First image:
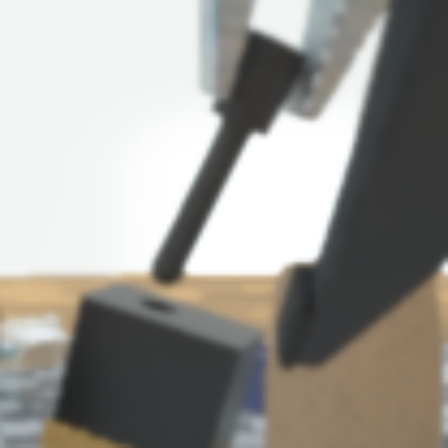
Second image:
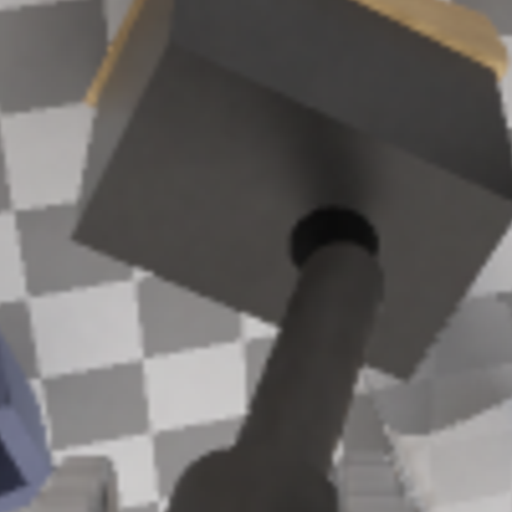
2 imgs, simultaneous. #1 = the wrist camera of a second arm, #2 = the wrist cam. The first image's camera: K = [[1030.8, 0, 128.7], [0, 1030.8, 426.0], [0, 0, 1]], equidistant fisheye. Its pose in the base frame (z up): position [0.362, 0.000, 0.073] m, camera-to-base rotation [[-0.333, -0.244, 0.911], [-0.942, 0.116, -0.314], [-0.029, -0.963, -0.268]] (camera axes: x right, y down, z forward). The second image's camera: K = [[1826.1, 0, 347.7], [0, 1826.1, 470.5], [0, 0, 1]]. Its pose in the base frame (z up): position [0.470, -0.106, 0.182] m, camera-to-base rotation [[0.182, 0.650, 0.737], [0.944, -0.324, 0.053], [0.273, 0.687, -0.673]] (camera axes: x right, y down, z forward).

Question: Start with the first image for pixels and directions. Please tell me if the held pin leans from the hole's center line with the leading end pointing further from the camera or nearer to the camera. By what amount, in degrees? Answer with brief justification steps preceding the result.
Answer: If it were straight, the held pin would be seen about 77° from end-on
It's seen about 79° from end-on
Its tail end leans 79 - 77 = 2° further from the camera, so its leading end points nearer to the camera
Final answer: 2° nearer

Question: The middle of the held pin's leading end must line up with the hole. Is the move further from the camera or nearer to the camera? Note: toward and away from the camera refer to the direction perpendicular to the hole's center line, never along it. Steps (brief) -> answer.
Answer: The first image: leading end at [159, 283], hole at [159, 306]
The second image: leading end at [349, 264], hole at [333, 245]
Let g be the gap along the axis, d the offset away from the first image's camera, and s the offset to the right in the first image
s ≈ -1.2 mm
In the first image it looks 5.4 mm out along the axis: 0.97 g + 0.24 d = 5.4
In the second image it looks 2.0 mm out along the axis: 0.51 g + 0.84 d - 0.2 s = 2.0
Solving: g = 5.9 mm, d = -1.5 mm
Final answer: Further

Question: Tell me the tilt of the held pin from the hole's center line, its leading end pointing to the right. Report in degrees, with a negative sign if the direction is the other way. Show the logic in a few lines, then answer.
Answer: Leading end at [159, 283]
50 mm back along its center line: [251, 99]
If it were straight, that would be at [211, 84]
The difference has a component of 41.7 px to the right
At about 4.26 px/mm, that's 41.7 / 4.26 = 9.8 mm
Its tail end leans asin(9.8 / 50) = 11° that way, so its leading end points to the left
Final answer: -11
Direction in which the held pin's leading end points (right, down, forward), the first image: [-0.43, 0.85, 0.32]
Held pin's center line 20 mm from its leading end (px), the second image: [312, 370]
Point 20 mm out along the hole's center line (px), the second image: [337, 350]
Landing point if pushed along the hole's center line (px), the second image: [348, 235]
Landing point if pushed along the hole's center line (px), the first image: [153, 306]
